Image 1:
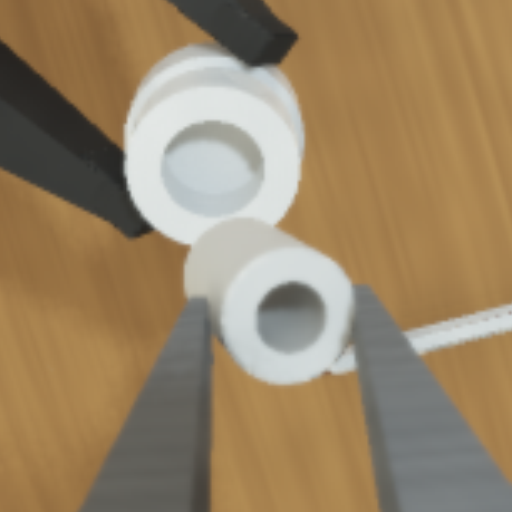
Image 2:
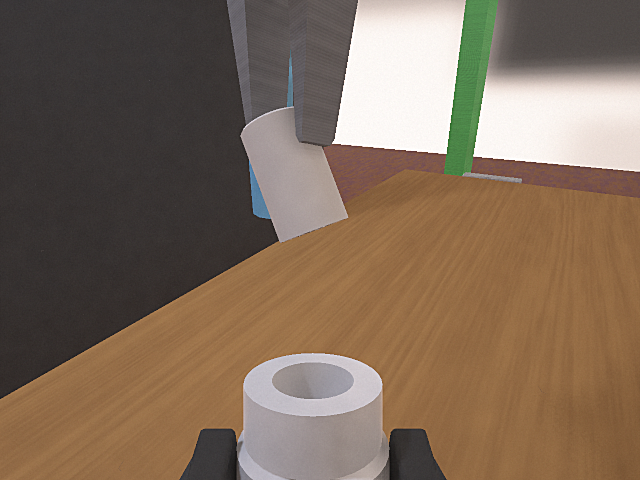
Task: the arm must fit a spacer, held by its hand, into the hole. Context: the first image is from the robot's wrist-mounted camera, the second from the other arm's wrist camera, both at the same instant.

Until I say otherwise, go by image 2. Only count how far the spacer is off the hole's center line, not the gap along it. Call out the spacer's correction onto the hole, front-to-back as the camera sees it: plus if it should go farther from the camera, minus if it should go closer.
-6.1 mm
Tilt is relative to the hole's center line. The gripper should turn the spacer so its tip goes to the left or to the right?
So the tip goes to the left.
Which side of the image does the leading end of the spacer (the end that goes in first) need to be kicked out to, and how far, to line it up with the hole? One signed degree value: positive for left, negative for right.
20.4°
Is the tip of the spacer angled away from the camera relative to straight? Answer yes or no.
no
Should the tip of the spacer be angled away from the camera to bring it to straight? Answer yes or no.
yes
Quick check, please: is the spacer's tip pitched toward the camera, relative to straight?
Yes
